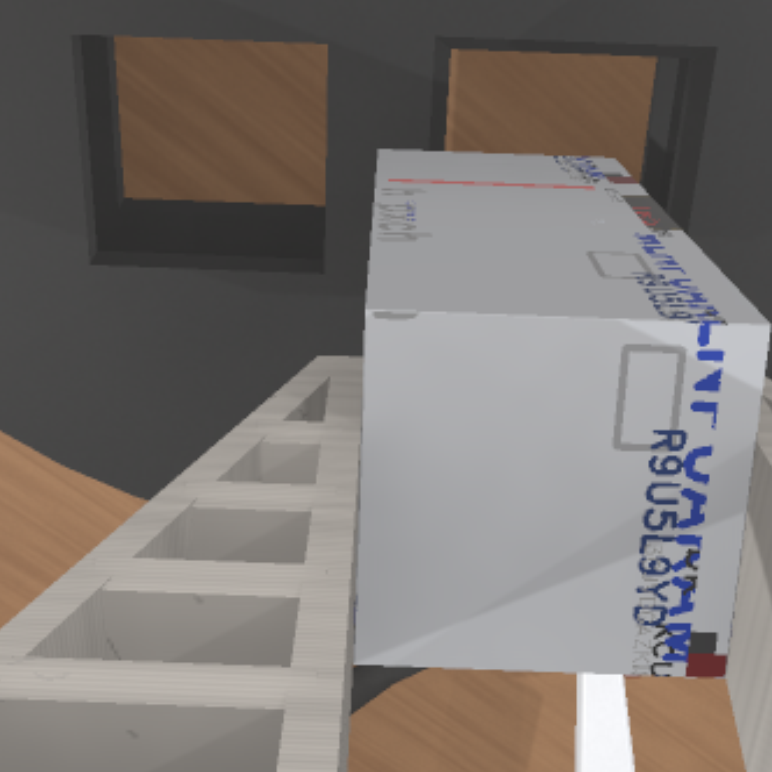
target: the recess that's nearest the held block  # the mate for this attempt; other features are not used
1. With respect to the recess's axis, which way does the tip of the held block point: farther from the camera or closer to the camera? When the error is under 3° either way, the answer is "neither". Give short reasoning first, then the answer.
If it were straight, the held block would be seen about 26° from end-on
It's seen about 16° from end-on
Its back end leans 26 - 16 = 10° closer to the camera, so its tip points farther from the camera
Answer: farther
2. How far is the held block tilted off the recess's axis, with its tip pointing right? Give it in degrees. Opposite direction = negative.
-3
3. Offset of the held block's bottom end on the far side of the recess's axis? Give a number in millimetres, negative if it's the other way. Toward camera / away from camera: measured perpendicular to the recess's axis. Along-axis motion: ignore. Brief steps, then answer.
Tip at (489, 267), recess at (562, 173)
Gap along the axis ≈ 13.1 mm
Pushed straight in, it lands at (482, 219)
Its miss has a component of 28.5 px farther from the camera
Scale that way ≈ 7.6 px/mm
Offset = 28.5 / 7.6 = 3.8 mm
Answer: 3.8
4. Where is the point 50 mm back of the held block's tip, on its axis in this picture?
(538, 446)
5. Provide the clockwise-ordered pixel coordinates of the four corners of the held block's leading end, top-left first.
(378, 148), (614, 157), (594, 379), (370, 370)
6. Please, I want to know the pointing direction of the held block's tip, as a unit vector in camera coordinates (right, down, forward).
[0.01, -0.28, 0.96]
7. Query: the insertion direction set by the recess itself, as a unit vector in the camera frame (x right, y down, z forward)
[0.02, -0.45, 0.89]
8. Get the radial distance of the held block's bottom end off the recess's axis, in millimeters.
11.1 mm
